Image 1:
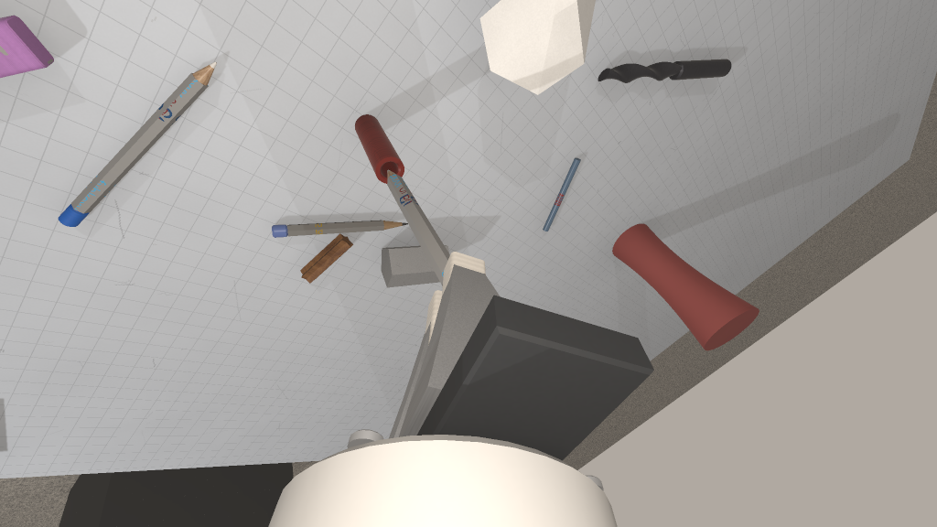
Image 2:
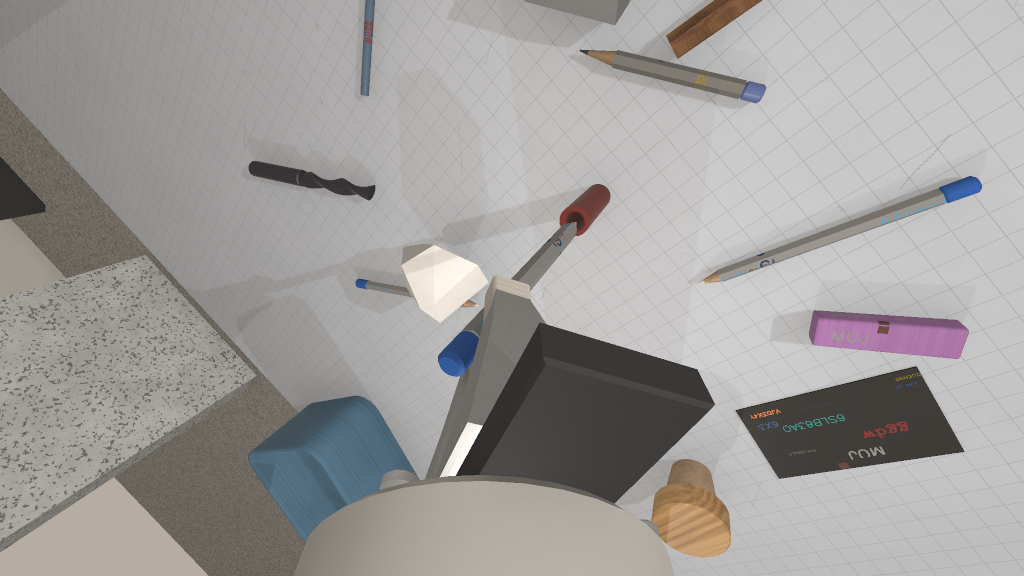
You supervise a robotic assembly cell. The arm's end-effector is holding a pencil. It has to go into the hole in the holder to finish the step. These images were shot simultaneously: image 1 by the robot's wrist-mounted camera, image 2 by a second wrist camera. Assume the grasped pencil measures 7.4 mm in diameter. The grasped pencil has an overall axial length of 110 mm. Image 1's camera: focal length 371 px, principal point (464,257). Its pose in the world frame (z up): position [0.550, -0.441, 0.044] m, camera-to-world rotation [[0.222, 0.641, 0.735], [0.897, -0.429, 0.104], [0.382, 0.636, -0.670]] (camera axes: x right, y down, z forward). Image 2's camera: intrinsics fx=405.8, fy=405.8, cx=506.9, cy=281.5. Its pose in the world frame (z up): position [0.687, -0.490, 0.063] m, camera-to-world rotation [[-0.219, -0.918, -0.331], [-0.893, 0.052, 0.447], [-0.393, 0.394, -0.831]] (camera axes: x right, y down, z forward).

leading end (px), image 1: (388,170)
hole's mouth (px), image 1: (390,170)
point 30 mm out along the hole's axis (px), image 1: (408,205)
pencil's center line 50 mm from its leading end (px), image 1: (422,228)
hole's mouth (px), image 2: (574,221)
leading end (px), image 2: (575,222)
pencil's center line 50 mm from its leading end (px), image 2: (537,266)
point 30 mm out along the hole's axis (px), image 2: (554,242)
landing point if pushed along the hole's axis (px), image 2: (576,222)
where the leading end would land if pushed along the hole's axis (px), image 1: (388,170)
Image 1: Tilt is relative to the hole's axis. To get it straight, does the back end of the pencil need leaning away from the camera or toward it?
Away from the camera
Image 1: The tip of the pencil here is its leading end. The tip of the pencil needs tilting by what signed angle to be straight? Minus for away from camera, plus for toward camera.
+2°
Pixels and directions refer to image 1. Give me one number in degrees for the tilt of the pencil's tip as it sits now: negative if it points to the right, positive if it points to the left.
+2°
